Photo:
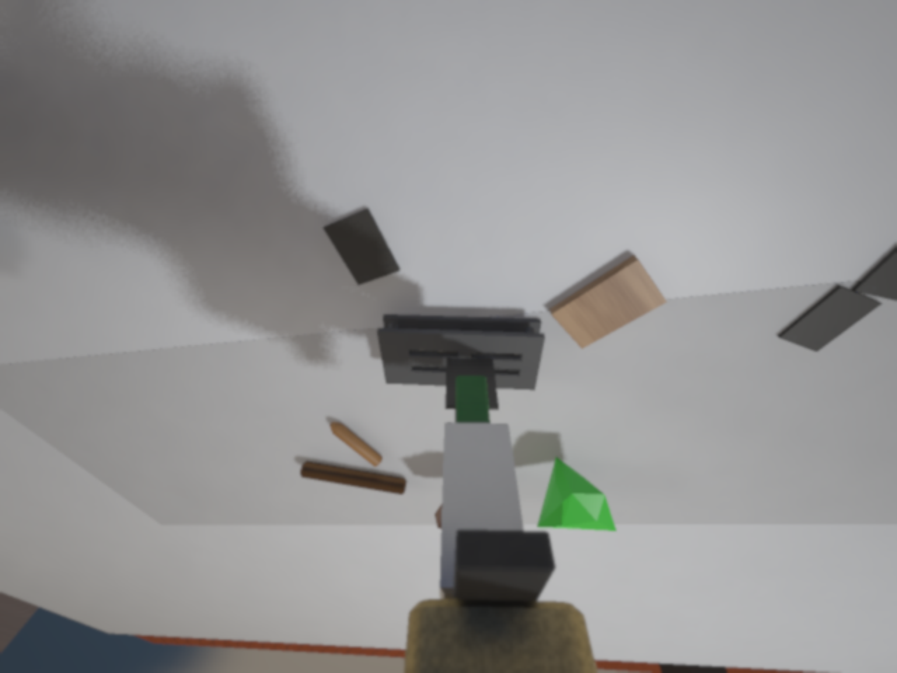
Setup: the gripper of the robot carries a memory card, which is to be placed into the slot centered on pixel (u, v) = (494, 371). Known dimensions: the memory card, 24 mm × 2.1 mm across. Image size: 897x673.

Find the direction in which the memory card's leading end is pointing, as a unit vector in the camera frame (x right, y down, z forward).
[0.02, -0.63, 0.78]
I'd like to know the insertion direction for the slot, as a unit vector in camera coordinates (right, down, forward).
[0.08, -0.61, 0.79]
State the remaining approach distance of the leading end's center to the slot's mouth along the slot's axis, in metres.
0.002 m
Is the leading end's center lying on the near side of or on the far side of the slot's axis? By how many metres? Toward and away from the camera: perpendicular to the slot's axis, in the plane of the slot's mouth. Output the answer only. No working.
0.010 m to the near side
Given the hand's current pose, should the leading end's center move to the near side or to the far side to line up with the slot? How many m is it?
0.010 m to the far side
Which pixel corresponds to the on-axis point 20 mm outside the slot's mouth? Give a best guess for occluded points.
[495, 399]
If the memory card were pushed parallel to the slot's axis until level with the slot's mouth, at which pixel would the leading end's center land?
[469, 356]
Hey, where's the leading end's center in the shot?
[469, 359]
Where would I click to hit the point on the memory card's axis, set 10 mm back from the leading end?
[470, 373]
